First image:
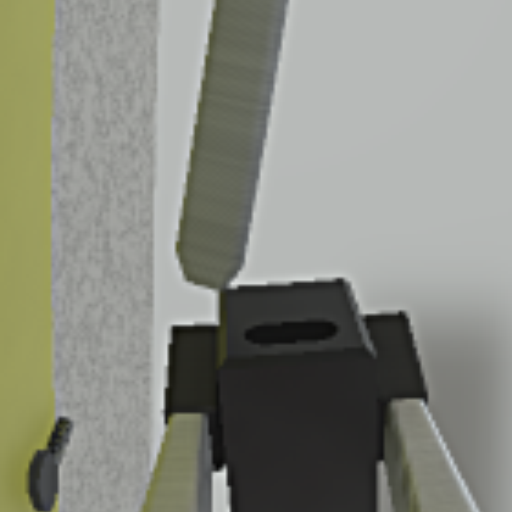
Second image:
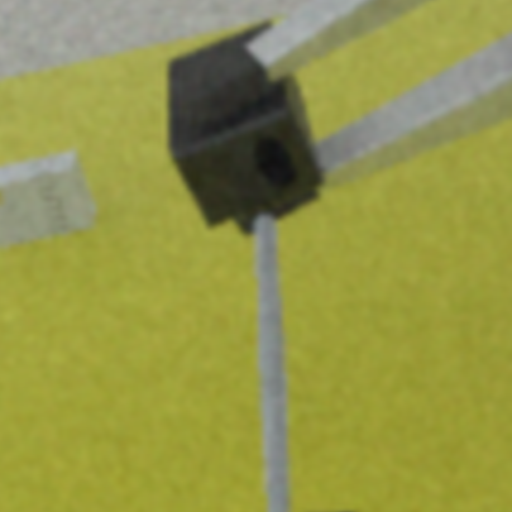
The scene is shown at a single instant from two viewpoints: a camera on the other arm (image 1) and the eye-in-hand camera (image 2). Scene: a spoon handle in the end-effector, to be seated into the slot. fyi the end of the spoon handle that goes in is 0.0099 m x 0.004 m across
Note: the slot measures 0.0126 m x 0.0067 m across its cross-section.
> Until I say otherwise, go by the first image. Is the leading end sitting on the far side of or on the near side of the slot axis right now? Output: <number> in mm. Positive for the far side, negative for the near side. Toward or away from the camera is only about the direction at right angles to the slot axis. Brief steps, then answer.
The first image: leading end at [205, 284], slot at [291, 332]
The second image: leading end at [266, 231], slot at [275, 162]
Let g be the gap along the axis, d the offset away from the first image's camera, and s the offset to the right in the first image
s ≈ -11.2 mm
In the first image it looks 7.4 mm out along the axis: 0.9 g + 0.44 d + 0.02 s = 7.4
In the second image it looks -4.4 mm across the axis (right is positive): -0.98 d - 0.22 s = -4.4
Solving: g = 5.0 mm, d = 7.0 mm
=> 7.0

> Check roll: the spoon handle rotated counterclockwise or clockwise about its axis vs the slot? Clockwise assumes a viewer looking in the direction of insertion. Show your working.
Across its leading end, its midline runs from [185, 278] to [224, 289]
Matched to the slot, that would run from [184, 280] to [226, 287]
So it's rolled about 21° clockwise
=> Clockwise

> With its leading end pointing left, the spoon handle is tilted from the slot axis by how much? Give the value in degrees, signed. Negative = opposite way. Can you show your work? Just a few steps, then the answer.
Leading end at [205, 284]
30 mm back along its center line: [238, 77]
If it were straight, that would be at [189, 74]
The difference has a component of 49.0 px right
At about 7.56 px/mm, that's 49.0 / 7.56 = 6.5 mm
Its rear end leans asin(6.5 / 30) = 13° that way, so its leading end points left
=> 13
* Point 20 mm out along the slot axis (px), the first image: [283, 193]
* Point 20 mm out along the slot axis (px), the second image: [285, 216]
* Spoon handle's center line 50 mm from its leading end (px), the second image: [271, 343]
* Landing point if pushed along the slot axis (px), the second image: [264, 217]
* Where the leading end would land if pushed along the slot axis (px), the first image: [207, 316]

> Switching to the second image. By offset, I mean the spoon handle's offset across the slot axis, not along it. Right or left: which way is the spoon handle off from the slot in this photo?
It's off to the left.

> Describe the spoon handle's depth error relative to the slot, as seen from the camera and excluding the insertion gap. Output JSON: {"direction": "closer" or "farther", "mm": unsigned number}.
{"direction": "farther", "mm": 12.6}

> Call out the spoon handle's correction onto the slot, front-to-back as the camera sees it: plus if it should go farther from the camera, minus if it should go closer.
-12.6 mm

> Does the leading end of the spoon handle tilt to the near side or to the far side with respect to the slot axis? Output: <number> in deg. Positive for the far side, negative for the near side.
12

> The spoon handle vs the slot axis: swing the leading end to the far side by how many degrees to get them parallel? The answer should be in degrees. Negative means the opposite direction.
-12
